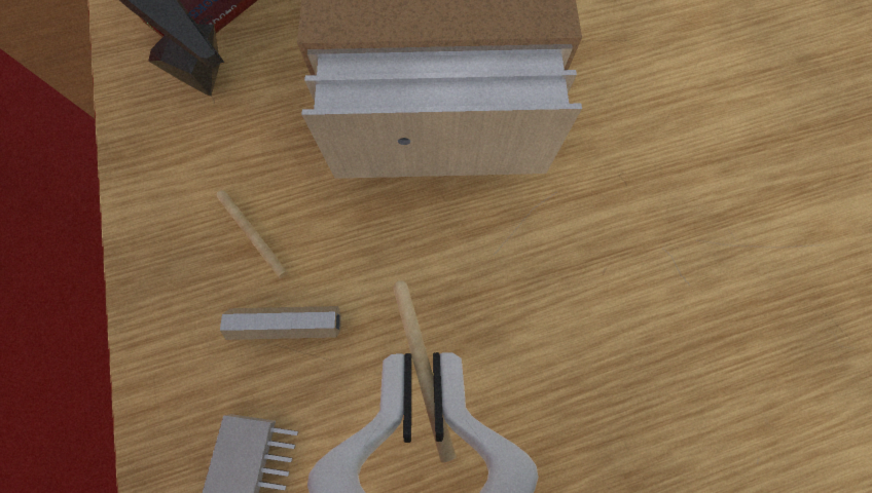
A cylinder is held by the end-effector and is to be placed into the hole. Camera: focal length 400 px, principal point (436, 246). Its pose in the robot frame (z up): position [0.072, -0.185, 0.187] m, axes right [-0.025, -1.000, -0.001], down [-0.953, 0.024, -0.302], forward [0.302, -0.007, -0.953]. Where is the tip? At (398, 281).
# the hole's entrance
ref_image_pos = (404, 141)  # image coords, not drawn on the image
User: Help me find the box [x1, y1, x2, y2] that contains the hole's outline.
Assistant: [397, 137, 410, 144]

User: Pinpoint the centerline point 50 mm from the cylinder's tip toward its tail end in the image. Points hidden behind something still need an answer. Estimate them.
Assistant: (441, 434)

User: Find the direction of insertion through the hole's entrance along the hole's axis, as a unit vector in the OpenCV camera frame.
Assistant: [-0.03, -0.95, 0.30]

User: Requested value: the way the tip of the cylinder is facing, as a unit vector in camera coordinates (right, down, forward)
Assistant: [-0.29, -0.92, 0.28]

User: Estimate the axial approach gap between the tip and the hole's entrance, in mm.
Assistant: 58 mm

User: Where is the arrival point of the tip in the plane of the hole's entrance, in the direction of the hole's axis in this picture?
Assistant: (399, 134)

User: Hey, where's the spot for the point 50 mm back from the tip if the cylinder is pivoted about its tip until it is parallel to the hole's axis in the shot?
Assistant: (398, 442)

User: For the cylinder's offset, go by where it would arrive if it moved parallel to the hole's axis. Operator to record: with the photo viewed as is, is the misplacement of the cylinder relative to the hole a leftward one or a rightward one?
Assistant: Leftward

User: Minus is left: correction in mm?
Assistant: 2 mm

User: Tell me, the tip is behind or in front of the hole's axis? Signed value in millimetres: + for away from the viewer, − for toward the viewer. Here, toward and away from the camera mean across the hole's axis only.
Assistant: -5

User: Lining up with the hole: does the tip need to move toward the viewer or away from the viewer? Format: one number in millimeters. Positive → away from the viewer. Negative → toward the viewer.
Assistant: 5

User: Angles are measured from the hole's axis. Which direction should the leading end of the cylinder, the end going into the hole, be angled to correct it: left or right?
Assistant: right

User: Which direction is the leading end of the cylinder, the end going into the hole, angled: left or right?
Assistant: left

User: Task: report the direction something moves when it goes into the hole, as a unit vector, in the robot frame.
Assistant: [1.00, 0.00, 0.00]

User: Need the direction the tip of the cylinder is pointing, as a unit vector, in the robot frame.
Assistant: [0.96, 0.26, 0.01]

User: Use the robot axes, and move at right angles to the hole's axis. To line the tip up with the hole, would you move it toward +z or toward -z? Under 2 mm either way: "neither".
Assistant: -z

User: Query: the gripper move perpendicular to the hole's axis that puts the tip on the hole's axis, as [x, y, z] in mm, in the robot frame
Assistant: [0.0, -1.5, -5.2]
